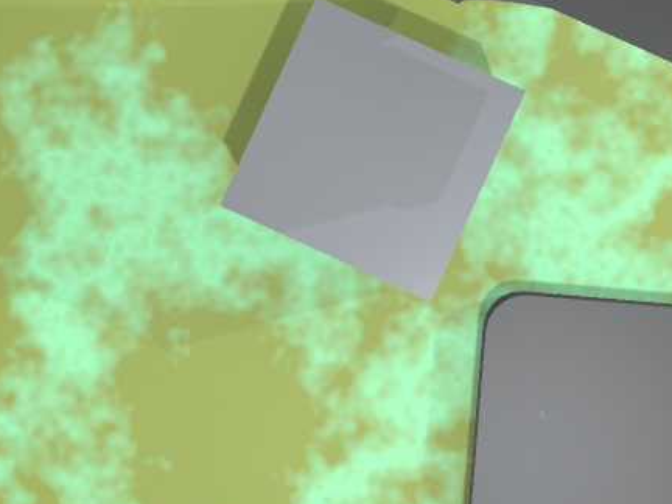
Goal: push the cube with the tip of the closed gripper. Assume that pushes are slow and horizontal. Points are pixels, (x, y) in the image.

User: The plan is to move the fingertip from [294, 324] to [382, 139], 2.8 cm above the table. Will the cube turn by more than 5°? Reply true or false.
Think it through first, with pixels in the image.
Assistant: In the image, it goes mostly up.
The center of mass is at [377, 152].
The push's line passes through the center of mass.
Pushing up, through the center of mass, slides it with almost no turn.
Answer: false
